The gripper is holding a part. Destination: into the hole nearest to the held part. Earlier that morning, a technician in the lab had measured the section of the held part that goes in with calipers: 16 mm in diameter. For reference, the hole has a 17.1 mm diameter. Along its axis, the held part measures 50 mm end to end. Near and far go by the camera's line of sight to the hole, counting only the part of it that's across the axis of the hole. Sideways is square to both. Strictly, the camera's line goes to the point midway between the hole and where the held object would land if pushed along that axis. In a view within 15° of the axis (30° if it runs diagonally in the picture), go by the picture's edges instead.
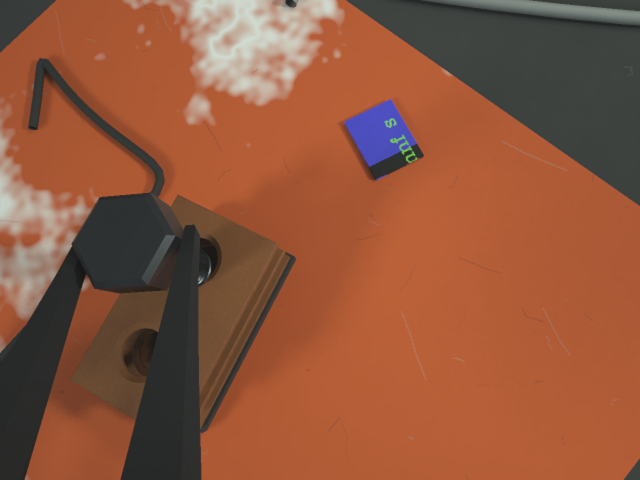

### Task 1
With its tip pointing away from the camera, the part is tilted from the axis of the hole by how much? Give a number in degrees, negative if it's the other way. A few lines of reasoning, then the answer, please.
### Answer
Tip at (191, 268)
30 mm back along its center line: (154, 252)
If it were straight, that would be at (155, 251)
The difference has a component of 0.3 px further from the camera
At about 3.06 px/mm, that's 0.3 / 3.06 = 0.1 mm
Its back end leans asin(0.1 / 30) = 0° that way
Final answer: 0
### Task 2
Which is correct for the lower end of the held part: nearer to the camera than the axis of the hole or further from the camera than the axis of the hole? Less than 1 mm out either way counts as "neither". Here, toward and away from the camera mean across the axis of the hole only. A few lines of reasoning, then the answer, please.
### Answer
Tip at (191, 268), hole at (194, 258)
Gap along the axis ≈ 2.3 mm
Pushed straight in, it lands at (193, 269)
Its miss has a component of 4.8 px nearer to the camera
Scale that way ≈ 2.54 px/mm
Offset = 4.8 / 2.54 = 1.9 mm
Final answer: nearer
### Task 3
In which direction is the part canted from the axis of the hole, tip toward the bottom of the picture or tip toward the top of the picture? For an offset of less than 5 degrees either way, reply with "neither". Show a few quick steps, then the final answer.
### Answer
Tip at (191, 268)
30 mm back along its center line: (154, 252)
If it were straight, that would be at (155, 251)
The difference has a component of 1.2 px toward the bottom of the picture
At about 3.37 px/mm, that's 1.2 / 3.37 = 0.4 mm
Its back end leans asin(0.4 / 30) = 1° that way, so its tip points toward the top of the picture
Final answer: neither
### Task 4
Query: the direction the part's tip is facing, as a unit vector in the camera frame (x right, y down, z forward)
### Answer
[0.10, 0.22, 0.97]
